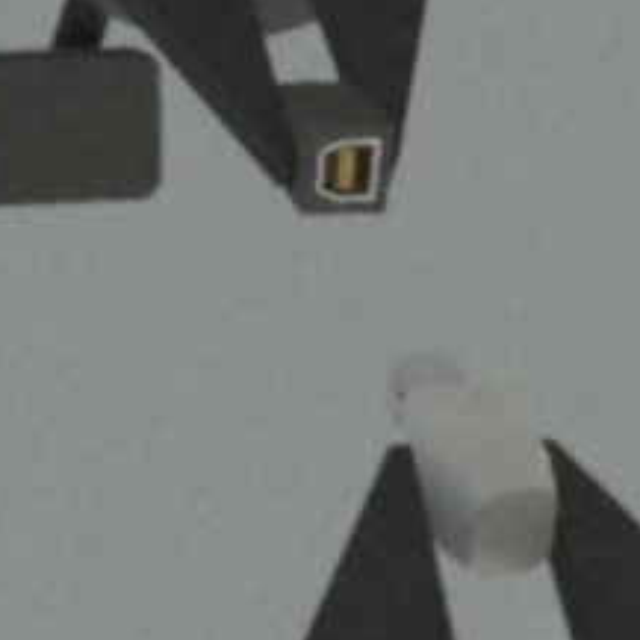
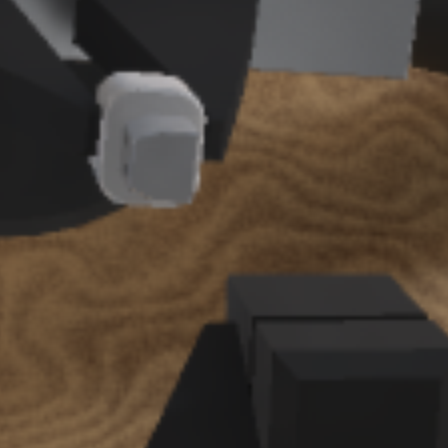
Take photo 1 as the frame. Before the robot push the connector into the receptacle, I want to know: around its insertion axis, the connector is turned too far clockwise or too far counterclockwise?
Too far counterclockwise

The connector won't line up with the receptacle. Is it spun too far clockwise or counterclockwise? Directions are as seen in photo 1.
It's spun 5° too far counterclockwise.

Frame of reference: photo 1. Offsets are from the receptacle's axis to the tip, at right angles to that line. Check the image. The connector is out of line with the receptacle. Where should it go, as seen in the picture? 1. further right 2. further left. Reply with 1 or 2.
1

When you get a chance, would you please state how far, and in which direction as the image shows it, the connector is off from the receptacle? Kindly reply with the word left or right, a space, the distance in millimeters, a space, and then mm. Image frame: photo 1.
left 6.6 mm

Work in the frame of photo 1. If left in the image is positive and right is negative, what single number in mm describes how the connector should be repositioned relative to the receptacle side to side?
-6.6 mm

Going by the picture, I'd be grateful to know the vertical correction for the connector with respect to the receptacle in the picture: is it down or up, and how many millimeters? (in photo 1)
Up, 6.6 mm

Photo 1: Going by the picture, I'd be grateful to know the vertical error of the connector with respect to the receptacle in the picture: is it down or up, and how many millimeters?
Down, 6.6 mm
